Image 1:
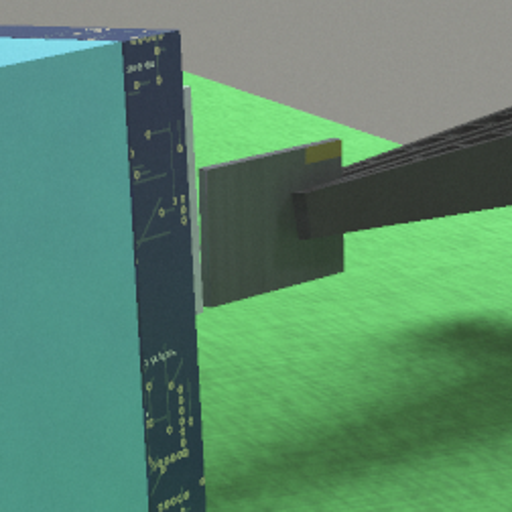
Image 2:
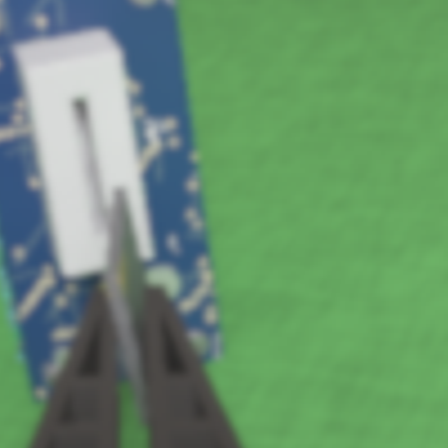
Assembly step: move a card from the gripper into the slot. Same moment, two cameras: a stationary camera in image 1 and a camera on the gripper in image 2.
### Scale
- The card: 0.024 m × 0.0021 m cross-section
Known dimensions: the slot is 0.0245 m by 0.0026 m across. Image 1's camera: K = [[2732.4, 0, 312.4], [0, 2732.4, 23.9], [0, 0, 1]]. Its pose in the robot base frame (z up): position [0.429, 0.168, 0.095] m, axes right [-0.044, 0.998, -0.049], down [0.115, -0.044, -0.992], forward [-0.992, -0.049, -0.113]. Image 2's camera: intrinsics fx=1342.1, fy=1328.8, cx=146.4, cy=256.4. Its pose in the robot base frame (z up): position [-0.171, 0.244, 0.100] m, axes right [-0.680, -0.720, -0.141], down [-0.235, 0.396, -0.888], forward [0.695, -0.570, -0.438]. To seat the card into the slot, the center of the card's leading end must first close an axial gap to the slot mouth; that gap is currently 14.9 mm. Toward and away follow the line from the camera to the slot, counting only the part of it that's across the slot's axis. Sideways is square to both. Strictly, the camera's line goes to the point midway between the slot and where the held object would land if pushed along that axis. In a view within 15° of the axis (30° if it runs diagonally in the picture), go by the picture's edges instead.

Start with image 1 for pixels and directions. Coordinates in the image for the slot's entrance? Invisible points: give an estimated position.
(160,196)
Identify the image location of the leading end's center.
(203,238)
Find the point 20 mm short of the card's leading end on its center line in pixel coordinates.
(290,217)
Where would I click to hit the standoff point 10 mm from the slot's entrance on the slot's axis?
(196,186)
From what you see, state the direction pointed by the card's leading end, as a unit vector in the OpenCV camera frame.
[-0.72, 0.13, -0.68]
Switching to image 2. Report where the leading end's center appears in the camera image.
(135,254)
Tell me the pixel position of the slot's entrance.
(91,168)
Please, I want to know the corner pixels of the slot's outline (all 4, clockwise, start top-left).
(71,100), (87,96), (110,233), (95,236)
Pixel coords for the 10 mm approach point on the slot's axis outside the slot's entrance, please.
(103,190)
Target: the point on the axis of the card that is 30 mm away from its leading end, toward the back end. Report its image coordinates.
(130,346)
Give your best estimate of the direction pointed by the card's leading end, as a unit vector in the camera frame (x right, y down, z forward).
[0.01, -0.43, 0.90]
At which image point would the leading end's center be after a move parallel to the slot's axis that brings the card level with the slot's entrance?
(116,218)
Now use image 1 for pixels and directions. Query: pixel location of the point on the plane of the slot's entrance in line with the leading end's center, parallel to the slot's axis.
(150,255)
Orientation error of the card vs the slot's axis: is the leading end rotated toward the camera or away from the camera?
Away
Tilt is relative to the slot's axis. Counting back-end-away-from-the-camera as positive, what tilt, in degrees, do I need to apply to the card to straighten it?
13 degrees
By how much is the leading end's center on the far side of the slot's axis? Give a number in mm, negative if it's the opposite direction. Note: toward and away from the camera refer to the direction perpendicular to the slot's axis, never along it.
5
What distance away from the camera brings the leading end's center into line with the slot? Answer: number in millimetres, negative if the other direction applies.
-5
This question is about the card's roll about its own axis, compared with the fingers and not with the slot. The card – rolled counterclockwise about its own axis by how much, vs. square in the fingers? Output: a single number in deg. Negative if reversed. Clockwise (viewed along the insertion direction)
11
